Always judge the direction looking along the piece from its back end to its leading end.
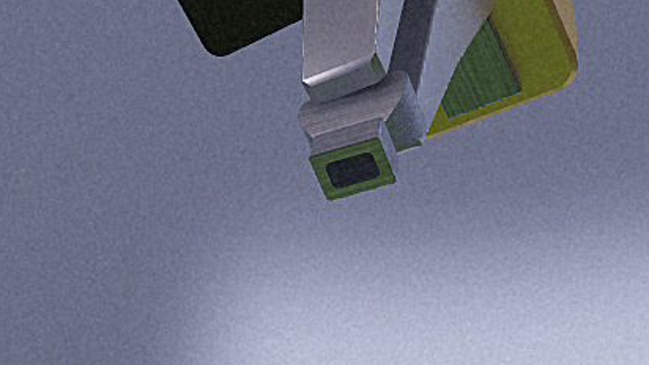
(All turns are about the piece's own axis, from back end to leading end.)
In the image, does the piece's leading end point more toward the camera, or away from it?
toward
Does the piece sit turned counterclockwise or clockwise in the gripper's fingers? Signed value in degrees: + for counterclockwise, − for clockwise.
4.6
